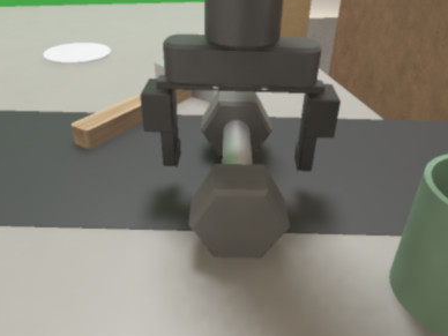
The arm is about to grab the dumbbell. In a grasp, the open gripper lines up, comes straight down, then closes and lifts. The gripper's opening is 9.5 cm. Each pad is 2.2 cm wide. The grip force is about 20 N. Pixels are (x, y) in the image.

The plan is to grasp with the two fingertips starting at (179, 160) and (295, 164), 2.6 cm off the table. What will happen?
It's held firmly, and lifts cleanly.
